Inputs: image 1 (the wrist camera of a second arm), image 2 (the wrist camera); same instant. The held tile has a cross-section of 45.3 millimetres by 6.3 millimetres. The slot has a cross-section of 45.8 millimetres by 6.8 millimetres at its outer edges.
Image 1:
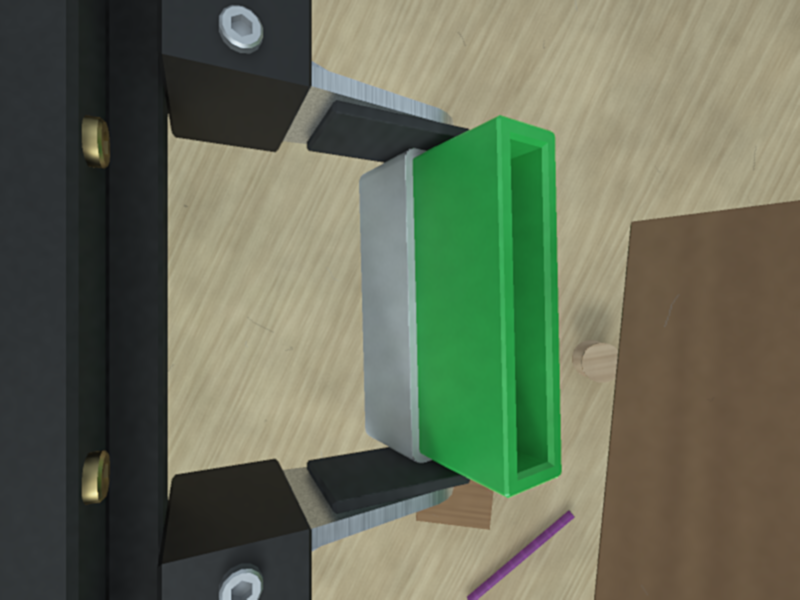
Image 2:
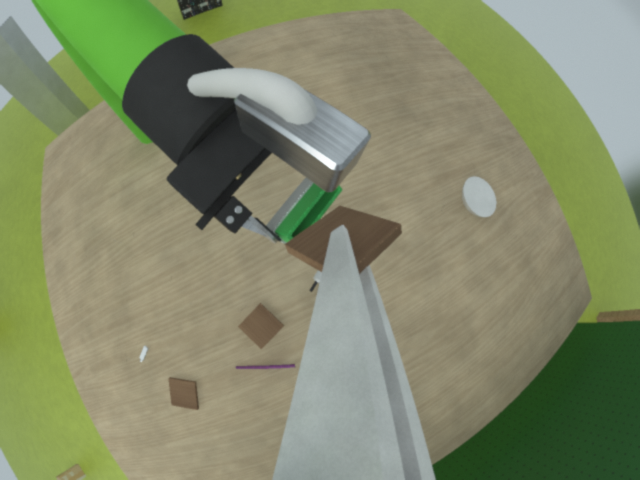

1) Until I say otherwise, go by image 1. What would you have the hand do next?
Tilt the held tile's tail end 2.1° down in the image and 12.3° towards the camera, pivoting on its leading end. Twist it 20.8° counterclockwise, as seen from its tail end. Shift the held tile 11.8 mm up in the image and 1.7 mm towards the camera. Then guide it straight in.

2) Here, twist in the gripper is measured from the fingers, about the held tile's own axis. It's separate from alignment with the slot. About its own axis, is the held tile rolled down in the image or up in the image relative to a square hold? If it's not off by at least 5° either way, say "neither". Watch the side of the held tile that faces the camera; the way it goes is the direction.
up
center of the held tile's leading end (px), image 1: (620, 410)
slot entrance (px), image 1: (533, 306)
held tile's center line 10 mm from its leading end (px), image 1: (730, 428)
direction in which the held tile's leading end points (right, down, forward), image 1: [-0.72, 0.01, 0.69]
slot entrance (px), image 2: (316, 211)
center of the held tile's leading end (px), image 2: (315, 227)
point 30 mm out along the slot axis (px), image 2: (344, 215)
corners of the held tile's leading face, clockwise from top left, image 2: (284, 244), (339, 205), (341, 213), (287, 252)
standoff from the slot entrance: 12.2 mm
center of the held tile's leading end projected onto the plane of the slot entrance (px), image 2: (305, 225)
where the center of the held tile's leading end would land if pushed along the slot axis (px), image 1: (533, 391)

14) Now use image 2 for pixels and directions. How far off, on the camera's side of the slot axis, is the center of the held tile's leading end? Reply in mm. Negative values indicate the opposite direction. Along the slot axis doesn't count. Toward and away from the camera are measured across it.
+6.3
